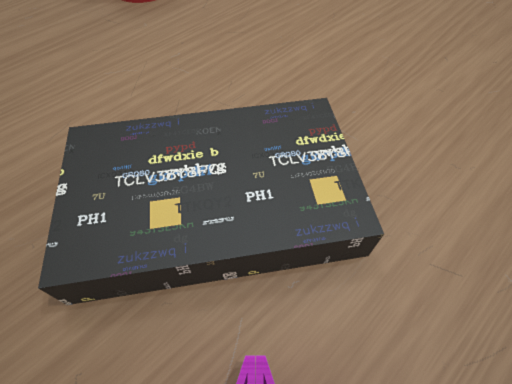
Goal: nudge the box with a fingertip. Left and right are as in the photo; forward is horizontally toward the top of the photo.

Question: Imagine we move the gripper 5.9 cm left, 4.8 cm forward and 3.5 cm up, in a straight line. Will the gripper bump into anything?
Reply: No

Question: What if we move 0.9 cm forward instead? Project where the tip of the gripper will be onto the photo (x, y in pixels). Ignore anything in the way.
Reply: (255, 346)

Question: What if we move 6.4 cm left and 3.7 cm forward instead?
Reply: (116, 278)
